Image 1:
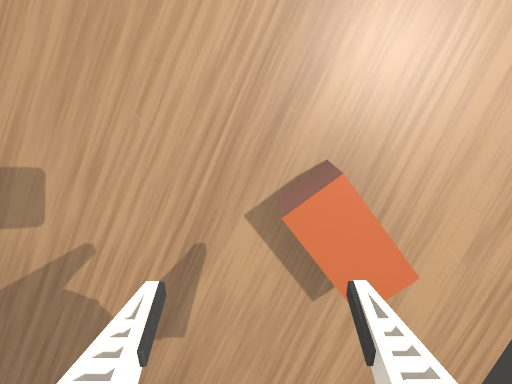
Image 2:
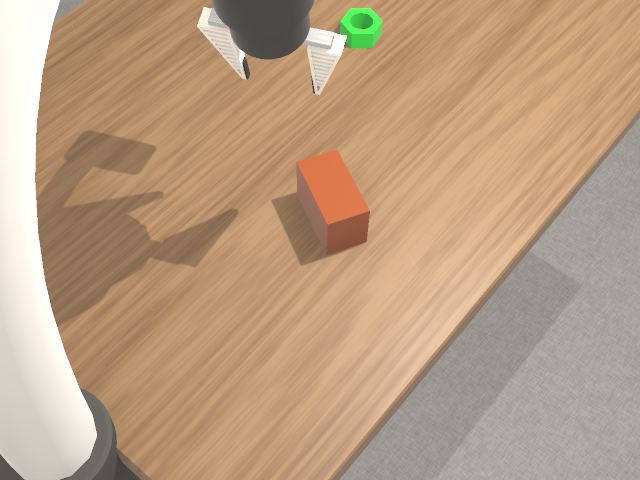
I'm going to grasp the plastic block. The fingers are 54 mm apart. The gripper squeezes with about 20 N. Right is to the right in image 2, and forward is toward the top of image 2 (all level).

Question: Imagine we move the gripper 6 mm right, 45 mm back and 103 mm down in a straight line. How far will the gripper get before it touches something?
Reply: About 97 mm
